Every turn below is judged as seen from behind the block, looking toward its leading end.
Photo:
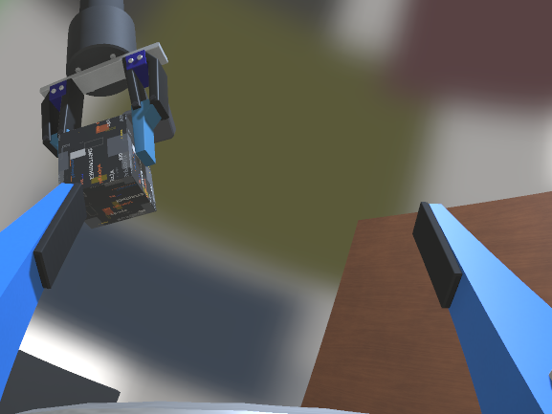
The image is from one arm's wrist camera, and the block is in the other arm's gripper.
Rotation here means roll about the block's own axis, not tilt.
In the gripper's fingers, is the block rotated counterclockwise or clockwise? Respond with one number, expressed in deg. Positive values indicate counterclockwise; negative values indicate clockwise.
5
